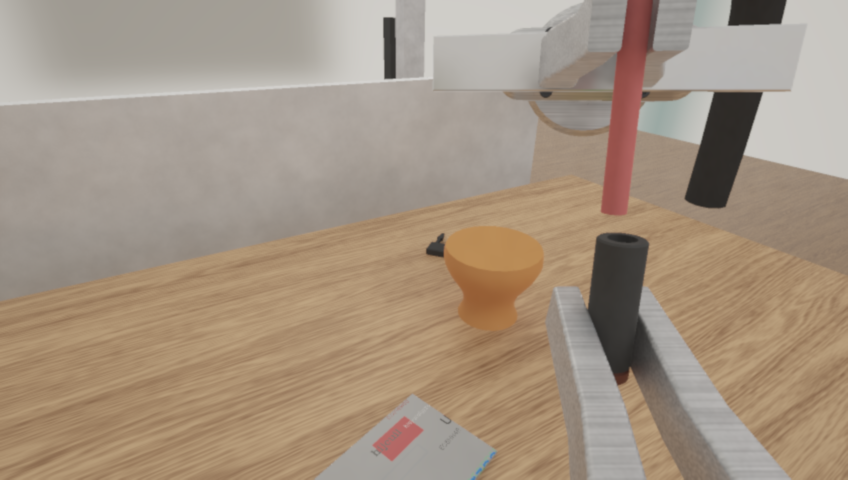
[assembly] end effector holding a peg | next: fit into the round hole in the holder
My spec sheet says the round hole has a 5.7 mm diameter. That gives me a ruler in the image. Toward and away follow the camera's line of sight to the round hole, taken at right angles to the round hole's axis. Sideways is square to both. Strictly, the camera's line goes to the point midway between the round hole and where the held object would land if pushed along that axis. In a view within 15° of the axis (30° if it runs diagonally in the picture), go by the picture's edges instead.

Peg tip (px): [613, 212]
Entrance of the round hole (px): [622, 238]
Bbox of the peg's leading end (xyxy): [600, 209, 627, 215]
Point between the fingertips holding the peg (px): [641, 14]
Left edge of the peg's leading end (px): [600, 211]
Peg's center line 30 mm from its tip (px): [631, 58]
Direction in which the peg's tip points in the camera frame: [0.01, 0.96, 0.29]
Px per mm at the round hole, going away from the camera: 1.4
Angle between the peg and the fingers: 90°
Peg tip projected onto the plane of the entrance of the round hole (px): [611, 228]
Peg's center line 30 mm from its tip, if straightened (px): [633, 58]
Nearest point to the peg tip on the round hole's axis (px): [624, 221]

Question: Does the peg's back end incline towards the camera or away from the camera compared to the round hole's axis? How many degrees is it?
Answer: 0°

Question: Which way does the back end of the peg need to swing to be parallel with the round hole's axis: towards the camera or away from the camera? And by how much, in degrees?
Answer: 0°

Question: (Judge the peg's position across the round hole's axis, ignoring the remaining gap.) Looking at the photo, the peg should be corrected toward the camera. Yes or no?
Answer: Yes

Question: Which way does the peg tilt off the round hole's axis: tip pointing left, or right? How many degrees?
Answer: Right, 1°

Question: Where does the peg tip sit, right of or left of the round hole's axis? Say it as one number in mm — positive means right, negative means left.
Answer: -2.2

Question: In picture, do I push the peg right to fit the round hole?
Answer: Yes
